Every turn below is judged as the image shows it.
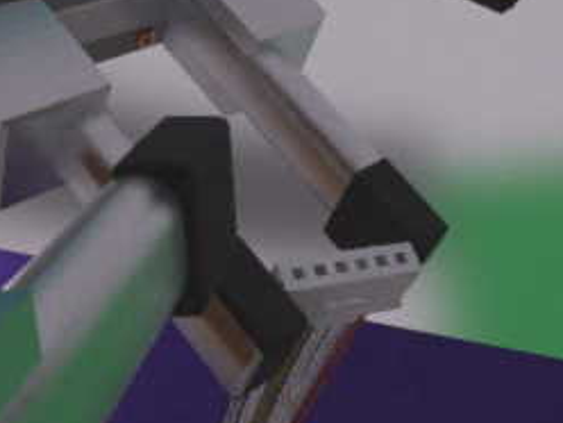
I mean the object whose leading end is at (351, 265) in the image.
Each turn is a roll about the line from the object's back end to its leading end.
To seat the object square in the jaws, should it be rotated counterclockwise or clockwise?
counterclockwise
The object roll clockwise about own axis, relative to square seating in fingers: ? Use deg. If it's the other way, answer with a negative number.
22
